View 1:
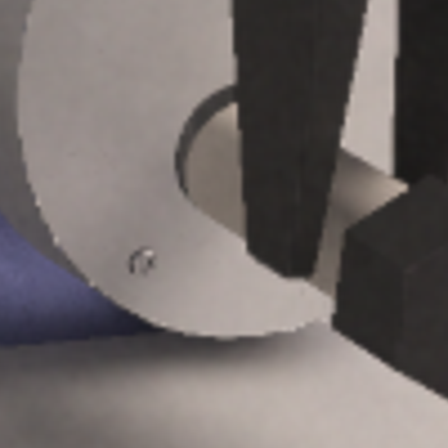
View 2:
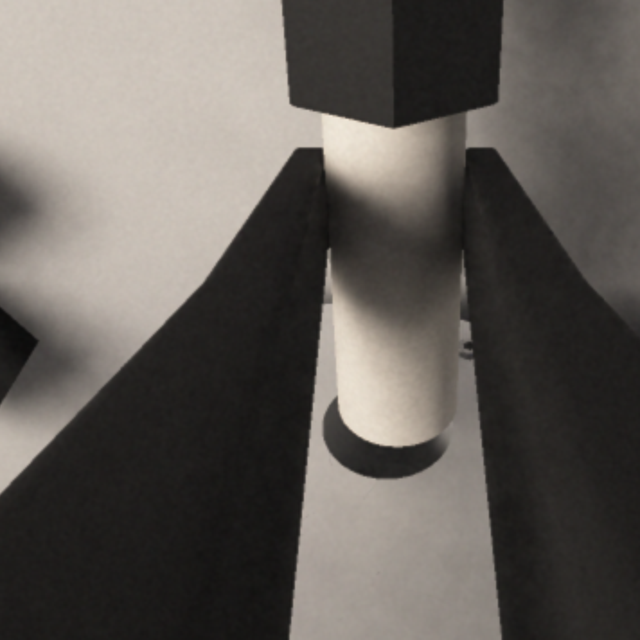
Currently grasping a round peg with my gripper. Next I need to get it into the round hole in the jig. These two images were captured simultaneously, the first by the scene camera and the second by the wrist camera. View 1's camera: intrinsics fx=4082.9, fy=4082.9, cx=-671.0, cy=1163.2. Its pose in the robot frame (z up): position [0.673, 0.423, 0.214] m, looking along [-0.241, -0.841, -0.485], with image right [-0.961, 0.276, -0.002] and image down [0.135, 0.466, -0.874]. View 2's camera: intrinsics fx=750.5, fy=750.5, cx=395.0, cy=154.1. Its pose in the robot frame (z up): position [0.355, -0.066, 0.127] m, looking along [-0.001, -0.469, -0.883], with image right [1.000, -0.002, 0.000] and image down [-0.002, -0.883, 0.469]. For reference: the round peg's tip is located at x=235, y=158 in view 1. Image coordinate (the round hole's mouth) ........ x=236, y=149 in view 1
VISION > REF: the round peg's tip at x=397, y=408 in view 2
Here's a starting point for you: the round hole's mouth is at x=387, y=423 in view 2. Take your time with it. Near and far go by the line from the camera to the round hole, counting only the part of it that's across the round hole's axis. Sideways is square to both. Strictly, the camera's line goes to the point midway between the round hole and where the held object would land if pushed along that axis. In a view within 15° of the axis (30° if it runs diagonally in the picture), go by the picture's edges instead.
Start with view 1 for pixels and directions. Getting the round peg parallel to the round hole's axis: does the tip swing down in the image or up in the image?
down

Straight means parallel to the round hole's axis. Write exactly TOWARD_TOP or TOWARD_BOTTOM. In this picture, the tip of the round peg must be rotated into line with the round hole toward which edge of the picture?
TOWARD_BOTTOM

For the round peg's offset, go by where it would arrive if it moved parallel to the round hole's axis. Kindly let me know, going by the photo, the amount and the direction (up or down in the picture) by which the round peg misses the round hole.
Down, 1.3 mm

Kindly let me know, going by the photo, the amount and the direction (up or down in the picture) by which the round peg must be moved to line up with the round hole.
Up, 1.3 mm

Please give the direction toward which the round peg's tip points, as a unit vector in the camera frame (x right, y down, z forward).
[-0.28, -0.50, 0.82]

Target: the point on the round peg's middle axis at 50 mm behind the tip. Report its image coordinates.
x=390, y=256

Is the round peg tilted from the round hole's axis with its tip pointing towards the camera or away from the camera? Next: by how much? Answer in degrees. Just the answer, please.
towards, 1°

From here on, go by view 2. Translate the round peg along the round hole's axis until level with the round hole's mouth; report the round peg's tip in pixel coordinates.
x=397, y=421

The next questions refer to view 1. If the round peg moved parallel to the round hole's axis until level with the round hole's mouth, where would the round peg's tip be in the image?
x=226, y=153

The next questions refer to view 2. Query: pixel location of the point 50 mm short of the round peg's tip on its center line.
x=394, y=132

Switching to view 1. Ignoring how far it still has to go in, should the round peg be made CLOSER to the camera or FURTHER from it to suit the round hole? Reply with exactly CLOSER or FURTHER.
FURTHER

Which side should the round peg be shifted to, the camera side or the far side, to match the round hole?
The far side, 1.3 mm.

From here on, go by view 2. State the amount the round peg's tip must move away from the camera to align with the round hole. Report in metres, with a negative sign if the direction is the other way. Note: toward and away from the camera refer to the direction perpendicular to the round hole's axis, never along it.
-0.0005

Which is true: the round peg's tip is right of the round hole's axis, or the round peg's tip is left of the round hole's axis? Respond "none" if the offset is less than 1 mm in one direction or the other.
right

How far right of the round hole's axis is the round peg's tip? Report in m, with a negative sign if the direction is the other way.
+0.0017
